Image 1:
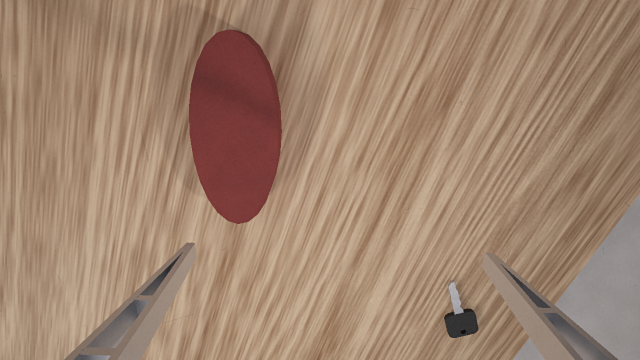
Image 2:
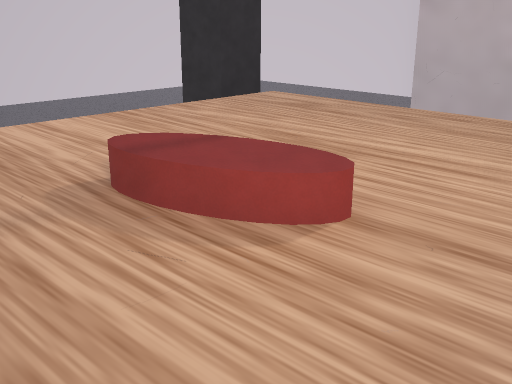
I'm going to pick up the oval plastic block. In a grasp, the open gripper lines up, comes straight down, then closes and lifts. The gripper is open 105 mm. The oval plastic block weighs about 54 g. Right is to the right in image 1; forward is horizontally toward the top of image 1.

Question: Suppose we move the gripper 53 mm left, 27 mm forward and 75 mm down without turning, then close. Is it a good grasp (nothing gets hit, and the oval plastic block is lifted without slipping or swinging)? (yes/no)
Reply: yes

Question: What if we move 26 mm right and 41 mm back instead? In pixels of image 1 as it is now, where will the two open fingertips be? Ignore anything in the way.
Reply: (272, 334) and (527, 342)

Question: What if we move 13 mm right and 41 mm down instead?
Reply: (252, 201) and (472, 208)

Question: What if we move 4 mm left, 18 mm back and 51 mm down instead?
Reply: (225, 223) and (426, 230)

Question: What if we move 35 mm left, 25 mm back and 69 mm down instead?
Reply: (181, 218) and (362, 225)

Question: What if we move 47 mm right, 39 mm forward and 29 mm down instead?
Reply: (325, 126) and (585, 136)

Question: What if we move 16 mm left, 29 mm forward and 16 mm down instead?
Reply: (157, 160) and (436, 170)

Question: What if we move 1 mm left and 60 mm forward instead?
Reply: (163, 79) and (513, 93)
